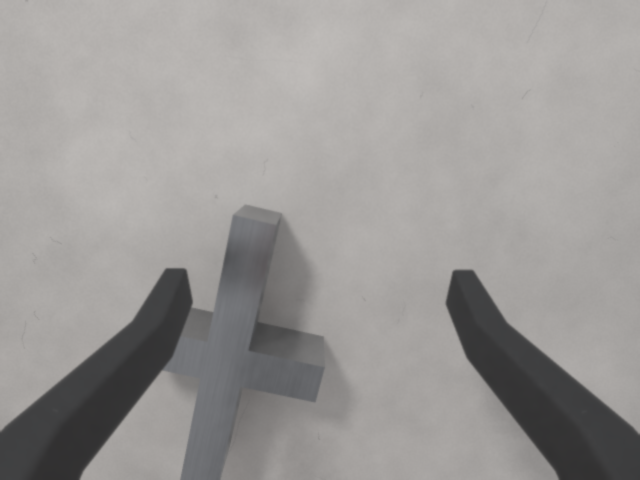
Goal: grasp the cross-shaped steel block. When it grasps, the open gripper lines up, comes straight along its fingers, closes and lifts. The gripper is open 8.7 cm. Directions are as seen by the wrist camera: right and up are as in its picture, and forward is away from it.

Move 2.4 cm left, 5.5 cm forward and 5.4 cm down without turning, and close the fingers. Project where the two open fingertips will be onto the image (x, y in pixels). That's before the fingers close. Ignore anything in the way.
(175, 390) and (361, 390)

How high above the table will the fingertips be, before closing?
0.9 cm

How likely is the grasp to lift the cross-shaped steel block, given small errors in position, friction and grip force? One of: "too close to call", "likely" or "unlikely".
likely

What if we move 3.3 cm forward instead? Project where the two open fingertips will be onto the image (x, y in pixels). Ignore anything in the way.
(214, 277) and (424, 278)

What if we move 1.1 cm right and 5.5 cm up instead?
(223, 121) and (481, 124)
